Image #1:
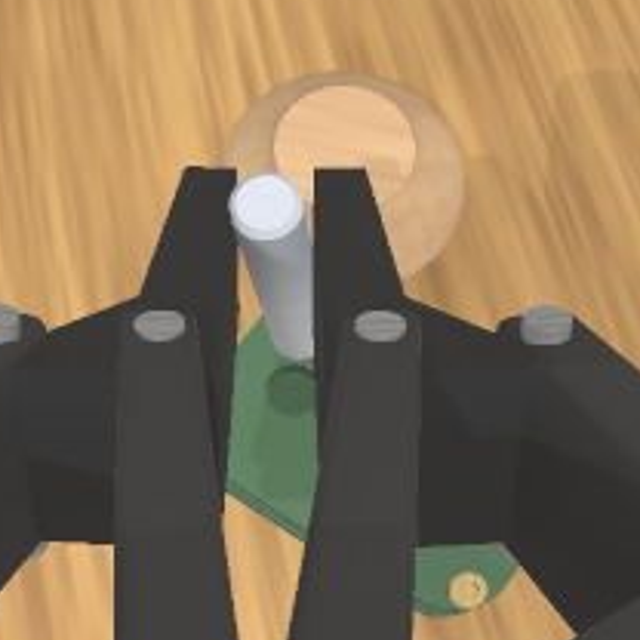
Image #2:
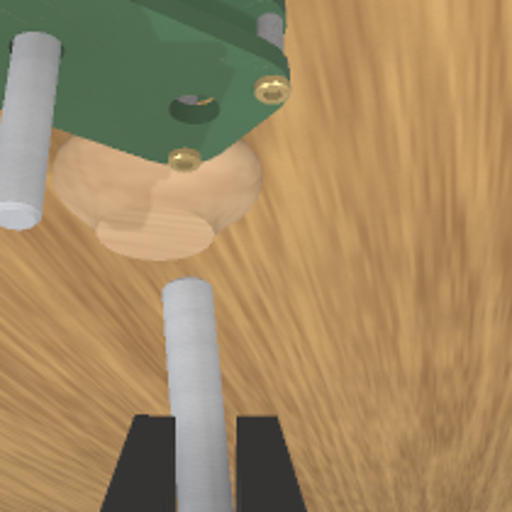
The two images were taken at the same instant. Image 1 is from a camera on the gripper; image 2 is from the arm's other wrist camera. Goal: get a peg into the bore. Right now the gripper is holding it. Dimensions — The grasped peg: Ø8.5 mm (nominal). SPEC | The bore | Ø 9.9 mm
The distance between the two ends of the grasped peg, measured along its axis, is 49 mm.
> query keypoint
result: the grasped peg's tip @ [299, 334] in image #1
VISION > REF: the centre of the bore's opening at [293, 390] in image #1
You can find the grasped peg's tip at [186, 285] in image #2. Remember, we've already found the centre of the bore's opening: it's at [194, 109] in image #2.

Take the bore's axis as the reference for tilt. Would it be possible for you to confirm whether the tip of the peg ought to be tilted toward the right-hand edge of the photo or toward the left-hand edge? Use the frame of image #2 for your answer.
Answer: It ought to be tilted toward the right-hand edge.
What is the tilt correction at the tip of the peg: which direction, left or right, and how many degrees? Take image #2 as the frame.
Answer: Right, 5°
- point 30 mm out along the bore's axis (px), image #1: [293, 342]
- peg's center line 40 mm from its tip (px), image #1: [273, 234]
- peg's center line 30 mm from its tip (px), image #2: [201, 457]
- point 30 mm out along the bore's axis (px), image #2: [192, 251]
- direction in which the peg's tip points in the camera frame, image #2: [-0.09, -0.87, 0.48]
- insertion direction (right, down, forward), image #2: [0.00, -0.88, 0.48]
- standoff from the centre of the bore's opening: 37 mm
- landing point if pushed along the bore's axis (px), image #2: [189, 107]
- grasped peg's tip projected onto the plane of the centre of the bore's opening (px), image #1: [297, 395]
